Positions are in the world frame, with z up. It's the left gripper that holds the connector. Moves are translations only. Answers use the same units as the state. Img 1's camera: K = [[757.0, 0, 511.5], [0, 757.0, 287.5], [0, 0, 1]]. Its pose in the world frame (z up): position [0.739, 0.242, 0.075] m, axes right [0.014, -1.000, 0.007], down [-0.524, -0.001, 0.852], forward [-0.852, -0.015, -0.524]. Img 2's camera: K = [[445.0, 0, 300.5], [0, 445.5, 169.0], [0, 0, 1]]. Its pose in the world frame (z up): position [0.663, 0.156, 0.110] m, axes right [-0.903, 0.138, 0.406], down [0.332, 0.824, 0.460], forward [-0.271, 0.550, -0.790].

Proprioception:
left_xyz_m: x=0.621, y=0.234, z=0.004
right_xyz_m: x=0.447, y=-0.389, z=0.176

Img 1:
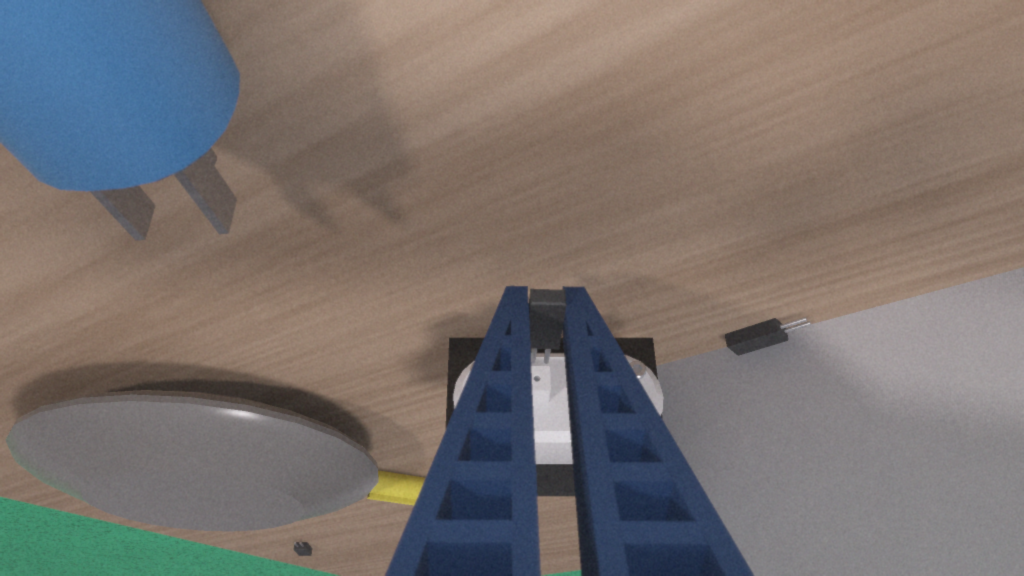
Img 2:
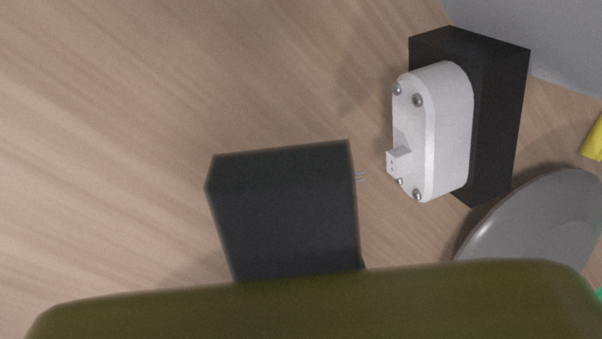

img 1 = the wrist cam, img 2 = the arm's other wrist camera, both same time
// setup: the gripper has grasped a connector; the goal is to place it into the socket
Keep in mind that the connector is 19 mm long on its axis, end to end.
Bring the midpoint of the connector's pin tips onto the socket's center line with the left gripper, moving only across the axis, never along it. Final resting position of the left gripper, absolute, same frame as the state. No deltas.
x=0.621, y=0.235, z=0.002

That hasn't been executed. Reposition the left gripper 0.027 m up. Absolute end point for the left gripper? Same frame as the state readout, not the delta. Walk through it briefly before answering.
Now at x=0.621, y=0.234, z=0.004
Move by x=0.000, y=0.000, z=0.027
x: 0.621 + 0.000 = 0.621
y: 0.234 + 0.000 = 0.234
z: 0.004 + 0.027 = 0.031
Answer: x=0.621, y=0.234, z=0.031
